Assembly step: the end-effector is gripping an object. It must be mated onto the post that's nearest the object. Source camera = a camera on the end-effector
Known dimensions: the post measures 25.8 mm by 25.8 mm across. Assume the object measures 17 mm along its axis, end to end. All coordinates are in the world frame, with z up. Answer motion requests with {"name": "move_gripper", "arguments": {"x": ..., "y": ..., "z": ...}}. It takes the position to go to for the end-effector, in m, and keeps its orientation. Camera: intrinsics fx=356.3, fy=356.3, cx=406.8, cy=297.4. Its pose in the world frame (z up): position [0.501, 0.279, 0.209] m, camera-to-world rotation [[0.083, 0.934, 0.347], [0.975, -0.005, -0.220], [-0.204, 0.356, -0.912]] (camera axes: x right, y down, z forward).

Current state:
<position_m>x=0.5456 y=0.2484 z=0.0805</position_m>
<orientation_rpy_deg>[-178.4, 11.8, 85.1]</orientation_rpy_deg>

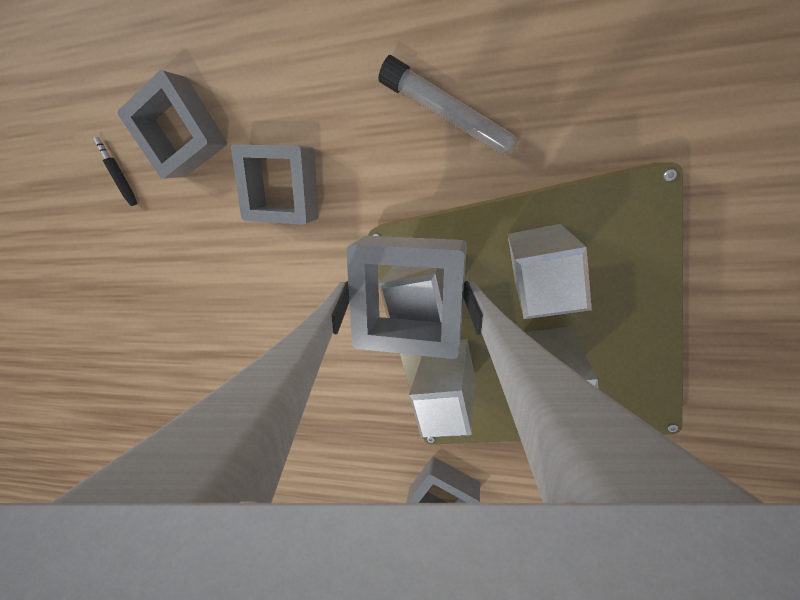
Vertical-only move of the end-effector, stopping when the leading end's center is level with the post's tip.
{"name": "move_gripper", "arguments": {"x": 0.5456, "y": 0.2484, "z": 0.0781}}
